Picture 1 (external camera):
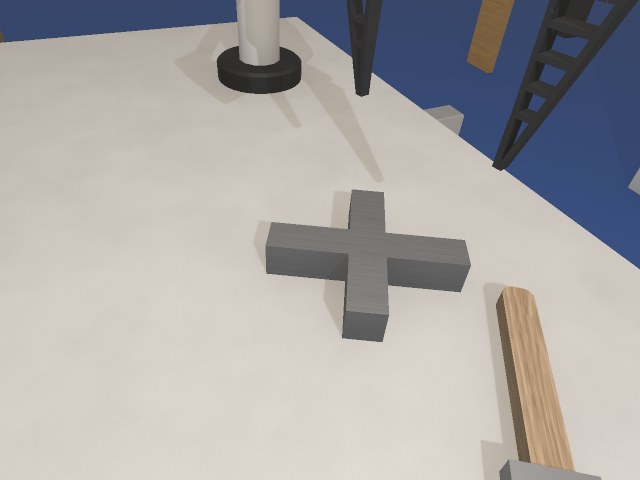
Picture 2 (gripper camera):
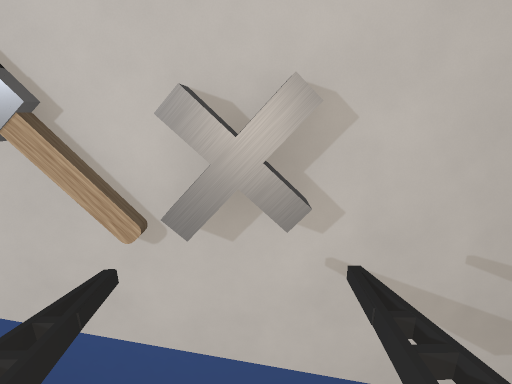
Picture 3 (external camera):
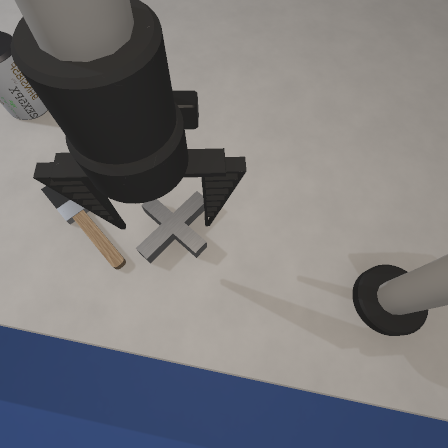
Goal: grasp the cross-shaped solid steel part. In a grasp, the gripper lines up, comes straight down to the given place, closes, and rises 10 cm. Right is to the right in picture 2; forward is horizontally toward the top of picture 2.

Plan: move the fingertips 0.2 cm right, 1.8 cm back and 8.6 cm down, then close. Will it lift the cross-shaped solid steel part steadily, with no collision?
No.

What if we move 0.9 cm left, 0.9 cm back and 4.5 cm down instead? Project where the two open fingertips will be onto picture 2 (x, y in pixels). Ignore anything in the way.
[141, 243] and [302, 241]

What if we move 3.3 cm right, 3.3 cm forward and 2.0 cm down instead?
[207, 181] and [416, 178]

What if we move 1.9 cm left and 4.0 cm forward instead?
[46, 176] and [302, 172]

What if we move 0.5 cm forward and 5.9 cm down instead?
[164, 210] and [316, 208]

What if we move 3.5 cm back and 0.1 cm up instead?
[128, 348] and [339, 345]

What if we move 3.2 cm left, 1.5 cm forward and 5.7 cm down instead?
[106, 195] and [262, 193]

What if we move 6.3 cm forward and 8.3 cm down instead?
[167, 109] and [313, 107]
